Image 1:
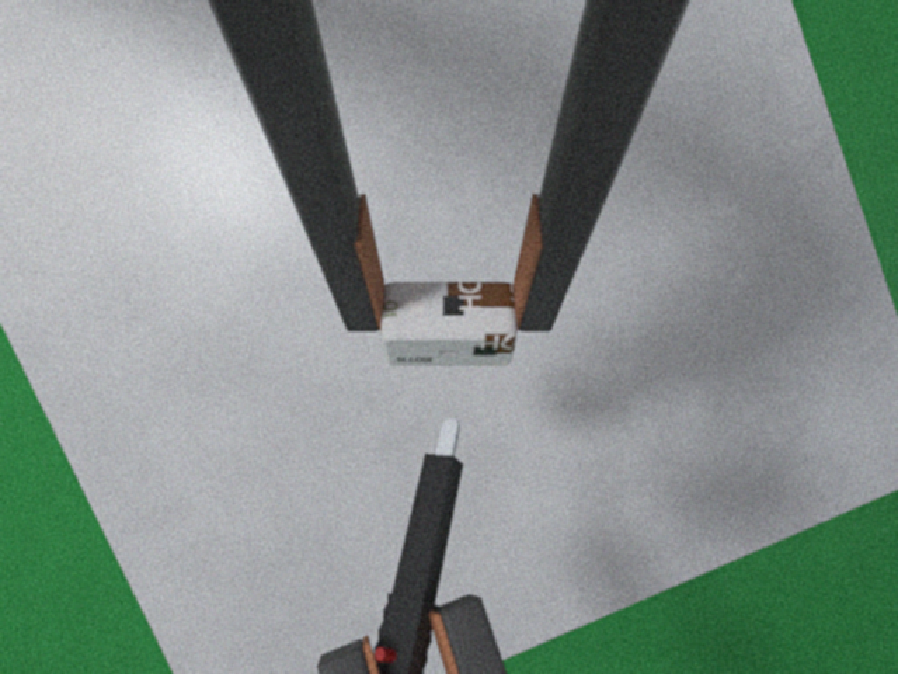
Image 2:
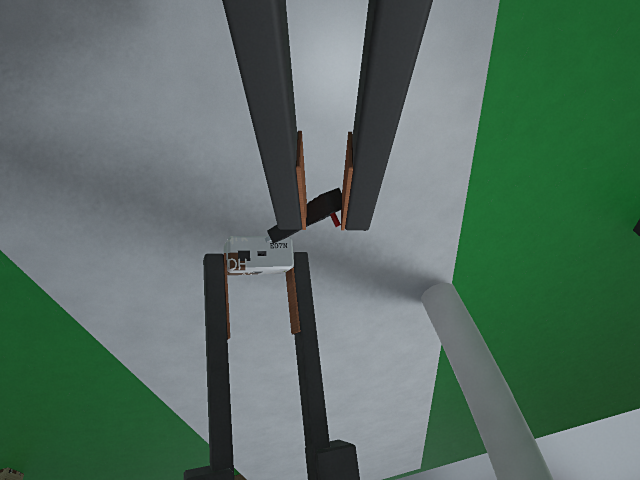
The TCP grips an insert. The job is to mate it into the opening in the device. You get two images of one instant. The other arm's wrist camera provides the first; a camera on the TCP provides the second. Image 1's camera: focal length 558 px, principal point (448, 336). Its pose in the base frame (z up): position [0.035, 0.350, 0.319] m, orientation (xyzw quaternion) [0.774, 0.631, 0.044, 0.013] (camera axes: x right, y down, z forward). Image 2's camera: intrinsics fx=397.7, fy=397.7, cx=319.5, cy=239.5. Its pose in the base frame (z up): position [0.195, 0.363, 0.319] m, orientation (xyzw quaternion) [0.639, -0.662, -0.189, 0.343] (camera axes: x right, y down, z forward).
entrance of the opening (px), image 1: (449, 352)
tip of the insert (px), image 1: (452, 420)
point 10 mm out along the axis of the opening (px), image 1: (449, 389)
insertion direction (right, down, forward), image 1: [0.00, -0.88, 0.47]
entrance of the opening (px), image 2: (261, 253)
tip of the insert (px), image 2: (267, 239)
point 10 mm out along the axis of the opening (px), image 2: (266, 249)
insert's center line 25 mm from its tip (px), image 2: (293, 224)
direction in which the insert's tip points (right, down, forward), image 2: [-0.53, 0.25, 0.81]
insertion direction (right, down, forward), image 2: [-0.35, 0.24, 0.91]
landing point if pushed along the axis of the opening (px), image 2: (259, 247)
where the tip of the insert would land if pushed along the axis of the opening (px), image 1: (452, 357)
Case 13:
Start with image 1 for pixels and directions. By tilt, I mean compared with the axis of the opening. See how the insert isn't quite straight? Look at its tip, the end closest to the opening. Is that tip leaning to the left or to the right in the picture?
Right
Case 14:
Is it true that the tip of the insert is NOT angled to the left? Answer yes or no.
yes
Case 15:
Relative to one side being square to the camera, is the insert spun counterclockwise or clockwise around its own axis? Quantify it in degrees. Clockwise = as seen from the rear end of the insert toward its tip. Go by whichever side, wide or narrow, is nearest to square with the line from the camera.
Can't tell exactly from this view: probably between 2 degrees counterclockwise and 42 degrees counterclockwise. I'd look again from closer, or from another side.
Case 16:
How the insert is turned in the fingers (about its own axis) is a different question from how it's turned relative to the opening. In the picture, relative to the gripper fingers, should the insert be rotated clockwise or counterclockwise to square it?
It should be rotated clockwise.
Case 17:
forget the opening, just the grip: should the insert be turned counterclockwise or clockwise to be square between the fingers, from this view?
clockwise
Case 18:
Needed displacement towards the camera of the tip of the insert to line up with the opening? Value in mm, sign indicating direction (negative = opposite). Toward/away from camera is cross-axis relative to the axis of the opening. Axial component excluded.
2.9
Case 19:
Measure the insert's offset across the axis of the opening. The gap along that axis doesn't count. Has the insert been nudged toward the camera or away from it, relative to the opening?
Away from it
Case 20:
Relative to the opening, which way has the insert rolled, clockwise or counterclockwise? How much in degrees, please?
Can't tell exactly from this view: probably between 5 degrees counterclockwise and 35 degrees counterclockwise. A closer look or another angle would help.
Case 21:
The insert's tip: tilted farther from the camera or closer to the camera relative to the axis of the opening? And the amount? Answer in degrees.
1 degree closer
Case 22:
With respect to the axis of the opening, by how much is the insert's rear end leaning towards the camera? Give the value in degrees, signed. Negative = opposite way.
-1
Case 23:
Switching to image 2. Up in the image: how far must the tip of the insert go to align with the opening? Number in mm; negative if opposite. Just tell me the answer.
-2.8
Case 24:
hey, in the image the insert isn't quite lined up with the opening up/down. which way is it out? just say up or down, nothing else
up
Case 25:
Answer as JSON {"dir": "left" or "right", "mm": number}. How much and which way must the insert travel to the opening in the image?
{"dir": "right", "mm": 1.1}
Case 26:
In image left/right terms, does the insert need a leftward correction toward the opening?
No
